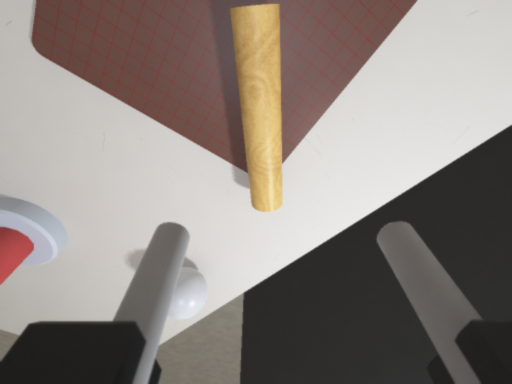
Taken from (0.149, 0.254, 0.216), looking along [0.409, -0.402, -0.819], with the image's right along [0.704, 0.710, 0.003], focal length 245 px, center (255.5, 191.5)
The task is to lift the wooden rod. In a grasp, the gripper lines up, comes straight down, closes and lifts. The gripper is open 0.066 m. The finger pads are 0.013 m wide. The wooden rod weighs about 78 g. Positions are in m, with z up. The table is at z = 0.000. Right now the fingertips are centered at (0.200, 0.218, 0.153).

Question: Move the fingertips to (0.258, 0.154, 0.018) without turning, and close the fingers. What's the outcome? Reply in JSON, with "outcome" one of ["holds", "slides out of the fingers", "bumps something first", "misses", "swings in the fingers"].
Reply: {"outcome": "holds"}

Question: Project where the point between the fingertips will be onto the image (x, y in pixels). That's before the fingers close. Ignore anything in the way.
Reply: (260, 199)

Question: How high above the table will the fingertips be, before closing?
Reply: 0.018 m

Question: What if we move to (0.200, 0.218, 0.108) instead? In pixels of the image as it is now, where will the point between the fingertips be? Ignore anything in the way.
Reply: (275, 169)

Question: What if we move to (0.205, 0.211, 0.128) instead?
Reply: (273, 207)

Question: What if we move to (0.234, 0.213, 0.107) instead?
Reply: (308, 210)

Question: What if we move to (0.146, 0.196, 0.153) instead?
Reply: (112, 178)

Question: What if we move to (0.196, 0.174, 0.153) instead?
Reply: (199, 281)

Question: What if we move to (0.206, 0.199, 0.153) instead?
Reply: (257, 264)

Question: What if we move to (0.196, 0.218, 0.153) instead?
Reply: (277, 227)
